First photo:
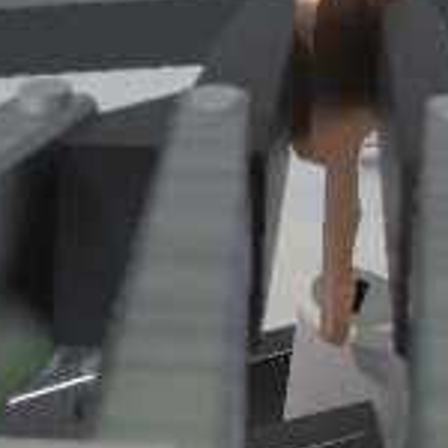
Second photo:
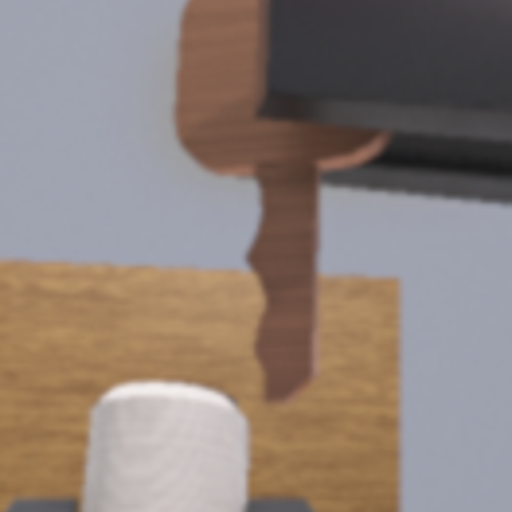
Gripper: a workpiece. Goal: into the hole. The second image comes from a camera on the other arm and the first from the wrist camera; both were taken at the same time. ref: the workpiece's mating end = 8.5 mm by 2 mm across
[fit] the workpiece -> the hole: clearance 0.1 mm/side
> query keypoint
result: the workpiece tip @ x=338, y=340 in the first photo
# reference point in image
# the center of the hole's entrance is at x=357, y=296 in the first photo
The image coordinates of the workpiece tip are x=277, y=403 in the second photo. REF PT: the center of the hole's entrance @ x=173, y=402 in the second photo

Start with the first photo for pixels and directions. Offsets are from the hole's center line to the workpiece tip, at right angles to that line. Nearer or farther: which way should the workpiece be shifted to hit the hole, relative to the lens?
Farther

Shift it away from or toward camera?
Away
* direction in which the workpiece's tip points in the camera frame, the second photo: [-0.06, 0.95, -0.32]
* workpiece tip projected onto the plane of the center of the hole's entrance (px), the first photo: x=338, y=342
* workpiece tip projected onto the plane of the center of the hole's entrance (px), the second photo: x=276, y=405

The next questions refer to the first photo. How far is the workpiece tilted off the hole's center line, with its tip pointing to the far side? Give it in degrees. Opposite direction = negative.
-1
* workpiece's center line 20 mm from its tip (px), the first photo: x=344, y=198

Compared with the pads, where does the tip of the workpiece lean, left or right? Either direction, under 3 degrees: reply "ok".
ok
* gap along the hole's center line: 0.3 mm

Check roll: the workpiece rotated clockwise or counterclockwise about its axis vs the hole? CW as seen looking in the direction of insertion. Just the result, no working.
clockwise

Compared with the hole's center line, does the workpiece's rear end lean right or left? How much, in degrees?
6 degrees left

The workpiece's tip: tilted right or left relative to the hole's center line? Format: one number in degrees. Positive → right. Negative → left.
+6

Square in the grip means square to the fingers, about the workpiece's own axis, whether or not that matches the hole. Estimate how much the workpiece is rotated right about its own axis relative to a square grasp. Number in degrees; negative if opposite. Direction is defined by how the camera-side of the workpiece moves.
-26
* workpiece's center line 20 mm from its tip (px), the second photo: x=281, y=229
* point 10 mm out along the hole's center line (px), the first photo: x=366, y=232

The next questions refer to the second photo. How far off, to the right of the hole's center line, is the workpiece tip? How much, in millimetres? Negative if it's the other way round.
+11.4

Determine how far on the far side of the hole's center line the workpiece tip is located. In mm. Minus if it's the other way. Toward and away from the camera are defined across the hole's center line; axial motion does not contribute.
-1.3
